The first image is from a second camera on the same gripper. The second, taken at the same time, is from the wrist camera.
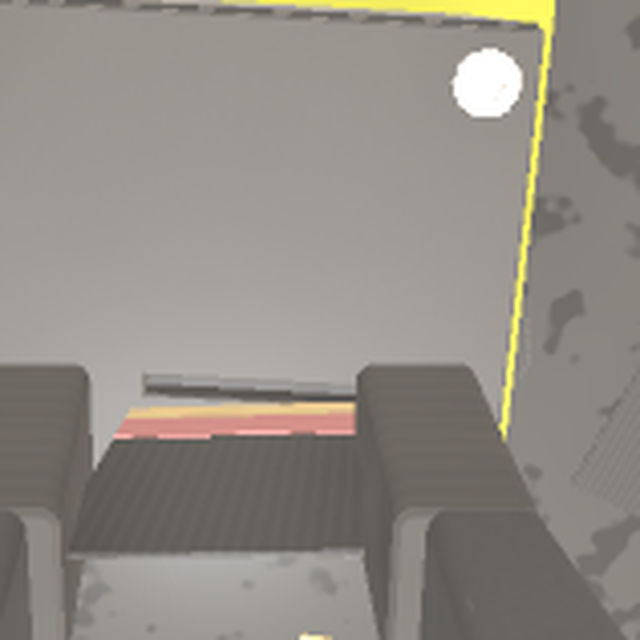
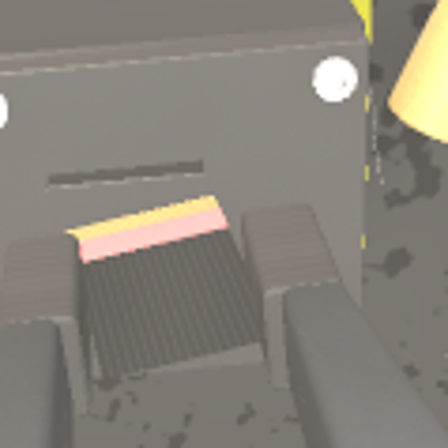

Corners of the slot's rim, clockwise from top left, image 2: [48, 176], [202, 162], [203, 173], [49, 187]
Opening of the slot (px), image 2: [125, 174]

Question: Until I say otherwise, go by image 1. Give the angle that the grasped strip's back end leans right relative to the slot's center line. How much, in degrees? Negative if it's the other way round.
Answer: -5.4
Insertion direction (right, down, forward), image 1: [0.02, -0.27, 0.96]

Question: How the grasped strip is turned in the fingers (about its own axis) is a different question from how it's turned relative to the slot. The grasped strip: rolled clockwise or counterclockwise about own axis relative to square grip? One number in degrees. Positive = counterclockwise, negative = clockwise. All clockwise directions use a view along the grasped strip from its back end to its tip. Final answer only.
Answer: 3.5

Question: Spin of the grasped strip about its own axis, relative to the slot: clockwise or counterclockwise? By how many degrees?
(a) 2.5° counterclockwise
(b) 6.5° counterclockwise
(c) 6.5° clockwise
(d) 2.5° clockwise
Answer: b
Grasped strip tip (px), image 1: [248, 407]
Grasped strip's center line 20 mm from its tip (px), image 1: [227, 470]
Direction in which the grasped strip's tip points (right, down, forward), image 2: [-0.17, -0.55, 0.82]
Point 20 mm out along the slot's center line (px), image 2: [133, 234]
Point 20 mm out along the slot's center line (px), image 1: [263, 449]
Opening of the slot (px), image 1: [260, 391]
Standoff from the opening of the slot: 11 mm
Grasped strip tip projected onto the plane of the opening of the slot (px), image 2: [135, 181]
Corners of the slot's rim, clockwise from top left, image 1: [145, 375], [376, 388], [375, 406], [144, 393]
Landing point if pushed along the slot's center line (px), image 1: [247, 377]
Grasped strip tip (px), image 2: [140, 215]

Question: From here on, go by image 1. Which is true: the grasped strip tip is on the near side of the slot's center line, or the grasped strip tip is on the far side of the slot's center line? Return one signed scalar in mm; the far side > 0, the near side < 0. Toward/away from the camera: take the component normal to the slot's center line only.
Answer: -2

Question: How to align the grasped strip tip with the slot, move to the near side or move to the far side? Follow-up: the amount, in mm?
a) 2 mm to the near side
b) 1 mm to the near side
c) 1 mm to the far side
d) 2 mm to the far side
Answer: d

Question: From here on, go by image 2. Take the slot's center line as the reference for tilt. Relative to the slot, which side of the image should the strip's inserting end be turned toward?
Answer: Right

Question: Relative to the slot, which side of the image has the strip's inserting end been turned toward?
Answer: Left
